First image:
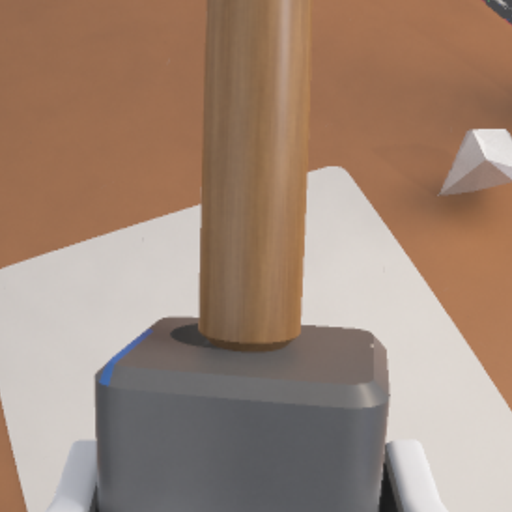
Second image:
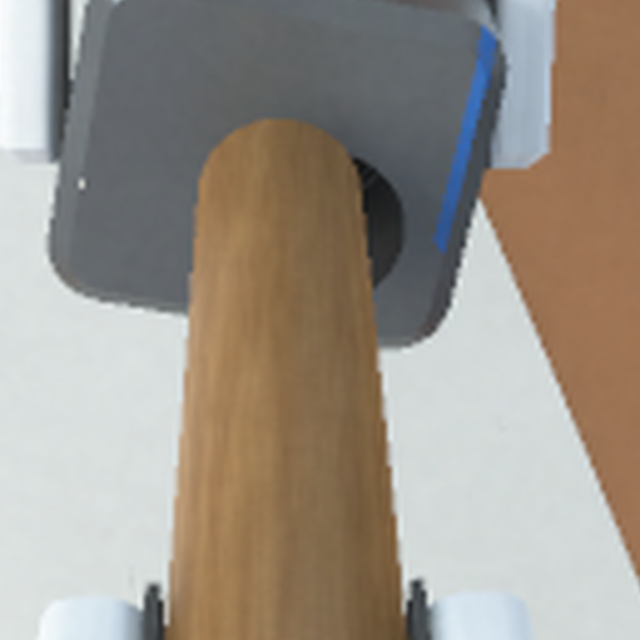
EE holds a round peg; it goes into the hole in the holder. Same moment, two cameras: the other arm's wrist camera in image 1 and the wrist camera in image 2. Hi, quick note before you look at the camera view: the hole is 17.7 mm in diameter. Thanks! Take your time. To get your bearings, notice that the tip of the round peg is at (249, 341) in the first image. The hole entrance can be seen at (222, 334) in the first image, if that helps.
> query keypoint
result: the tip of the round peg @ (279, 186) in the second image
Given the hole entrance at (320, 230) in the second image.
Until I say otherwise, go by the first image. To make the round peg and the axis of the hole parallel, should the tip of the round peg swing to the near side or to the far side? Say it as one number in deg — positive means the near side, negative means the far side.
0.0

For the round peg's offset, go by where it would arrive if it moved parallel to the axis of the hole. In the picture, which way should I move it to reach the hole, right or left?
left

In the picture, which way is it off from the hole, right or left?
right

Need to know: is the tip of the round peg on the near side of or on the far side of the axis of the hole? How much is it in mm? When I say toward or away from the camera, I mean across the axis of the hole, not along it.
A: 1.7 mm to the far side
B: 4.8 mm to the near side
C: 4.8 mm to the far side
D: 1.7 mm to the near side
B

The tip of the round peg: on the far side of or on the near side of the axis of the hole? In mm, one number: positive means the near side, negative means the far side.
4.8
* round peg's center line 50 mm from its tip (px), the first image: (258, 26)
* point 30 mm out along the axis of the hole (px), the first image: (227, 153)
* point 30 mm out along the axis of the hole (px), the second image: (328, 368)
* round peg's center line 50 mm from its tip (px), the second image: (283, 434)
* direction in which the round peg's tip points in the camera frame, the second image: [0.05, -0.42, 0.91]
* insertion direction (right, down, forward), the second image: [0.05, -0.42, 0.91]
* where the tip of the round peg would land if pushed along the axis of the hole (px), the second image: (279, 186)
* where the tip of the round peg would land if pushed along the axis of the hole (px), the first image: (249, 342)
